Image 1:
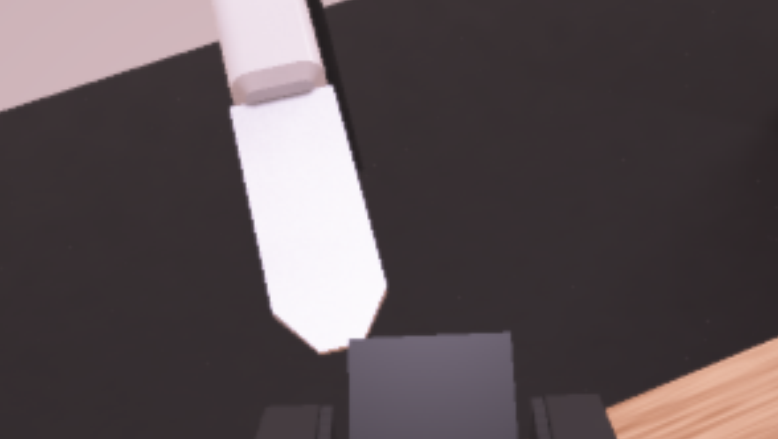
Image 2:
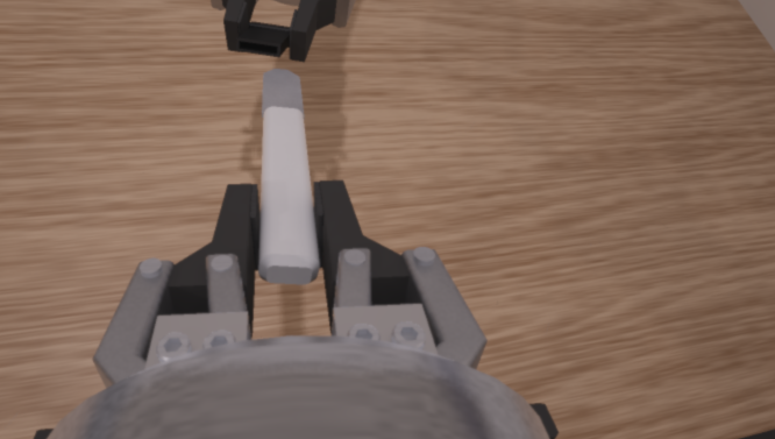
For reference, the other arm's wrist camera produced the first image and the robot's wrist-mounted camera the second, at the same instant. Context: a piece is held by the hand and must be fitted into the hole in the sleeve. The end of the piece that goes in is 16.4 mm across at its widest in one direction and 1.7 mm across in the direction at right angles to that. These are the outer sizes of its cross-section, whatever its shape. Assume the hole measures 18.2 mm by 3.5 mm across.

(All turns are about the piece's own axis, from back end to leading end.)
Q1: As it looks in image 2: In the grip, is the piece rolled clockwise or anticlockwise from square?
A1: Clockwise
